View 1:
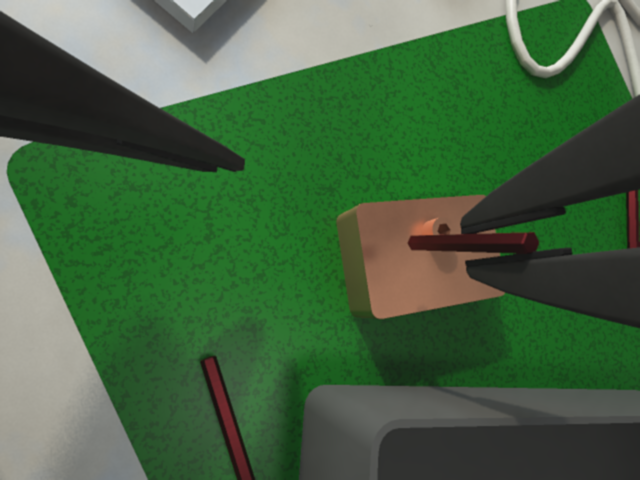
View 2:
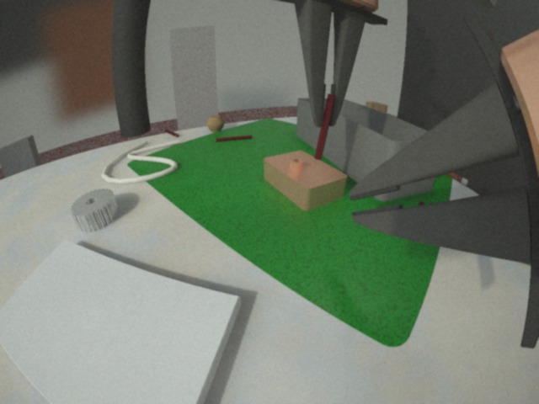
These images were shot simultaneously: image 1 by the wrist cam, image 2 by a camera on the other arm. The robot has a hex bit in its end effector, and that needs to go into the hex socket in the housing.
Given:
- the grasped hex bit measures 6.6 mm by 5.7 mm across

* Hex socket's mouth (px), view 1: [444, 230]
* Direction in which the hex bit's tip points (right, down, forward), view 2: [-0.14, 0.86, 0.49]
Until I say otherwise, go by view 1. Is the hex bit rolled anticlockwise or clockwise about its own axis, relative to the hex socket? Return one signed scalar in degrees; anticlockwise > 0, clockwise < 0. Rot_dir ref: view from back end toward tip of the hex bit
-3
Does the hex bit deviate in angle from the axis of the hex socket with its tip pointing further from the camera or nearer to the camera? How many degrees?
3° further
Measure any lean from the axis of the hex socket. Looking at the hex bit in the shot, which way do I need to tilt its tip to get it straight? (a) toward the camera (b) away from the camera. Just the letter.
a
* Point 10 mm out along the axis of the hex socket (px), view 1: [459, 226]
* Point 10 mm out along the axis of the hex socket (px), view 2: [297, 150]
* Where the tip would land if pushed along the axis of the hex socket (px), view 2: [316, 168]
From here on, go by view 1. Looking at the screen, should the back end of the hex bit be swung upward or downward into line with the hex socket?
upward
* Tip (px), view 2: [317, 158]
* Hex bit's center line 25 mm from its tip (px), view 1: [455, 242]
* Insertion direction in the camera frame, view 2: [0.00, 0.84, 0.54]
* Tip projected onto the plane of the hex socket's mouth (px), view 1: [401, 245]
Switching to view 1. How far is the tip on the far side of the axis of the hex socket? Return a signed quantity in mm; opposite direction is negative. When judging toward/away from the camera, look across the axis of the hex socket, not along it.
-23
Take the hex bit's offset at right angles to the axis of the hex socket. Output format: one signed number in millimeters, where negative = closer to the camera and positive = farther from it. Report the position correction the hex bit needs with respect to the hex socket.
23
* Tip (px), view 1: [413, 242]
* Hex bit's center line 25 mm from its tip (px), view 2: [324, 130]
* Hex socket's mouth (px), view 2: [297, 160]
